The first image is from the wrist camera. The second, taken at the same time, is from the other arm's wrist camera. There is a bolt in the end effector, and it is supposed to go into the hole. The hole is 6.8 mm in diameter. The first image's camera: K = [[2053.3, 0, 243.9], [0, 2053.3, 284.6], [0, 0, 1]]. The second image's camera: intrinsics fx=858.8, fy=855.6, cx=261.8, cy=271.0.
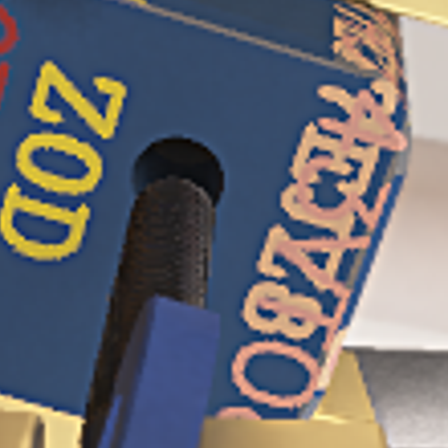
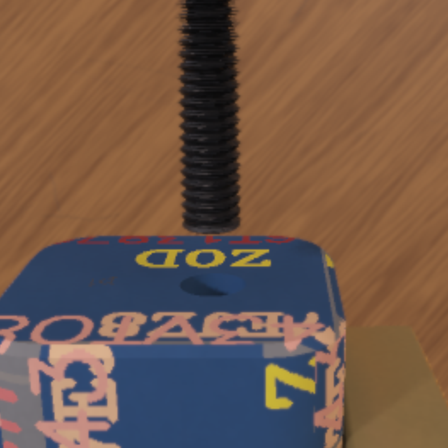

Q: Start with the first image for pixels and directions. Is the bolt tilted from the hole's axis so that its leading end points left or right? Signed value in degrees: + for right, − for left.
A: 0
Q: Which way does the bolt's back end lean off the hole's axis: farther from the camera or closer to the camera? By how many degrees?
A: 1° closer
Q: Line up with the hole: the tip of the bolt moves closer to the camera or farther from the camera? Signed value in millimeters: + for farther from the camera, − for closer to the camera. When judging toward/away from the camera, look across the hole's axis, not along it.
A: 0.0
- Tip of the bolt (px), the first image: [173, 215]
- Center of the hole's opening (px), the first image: [177, 180]
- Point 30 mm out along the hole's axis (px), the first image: [142, 373]
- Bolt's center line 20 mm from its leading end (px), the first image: [150, 342]
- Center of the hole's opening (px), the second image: [213, 284]
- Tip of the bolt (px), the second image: [211, 226]
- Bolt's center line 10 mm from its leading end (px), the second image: [209, 126]
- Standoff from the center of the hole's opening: 6.3 mm
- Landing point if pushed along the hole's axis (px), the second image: [213, 284]
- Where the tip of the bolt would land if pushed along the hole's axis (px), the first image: [179, 181]
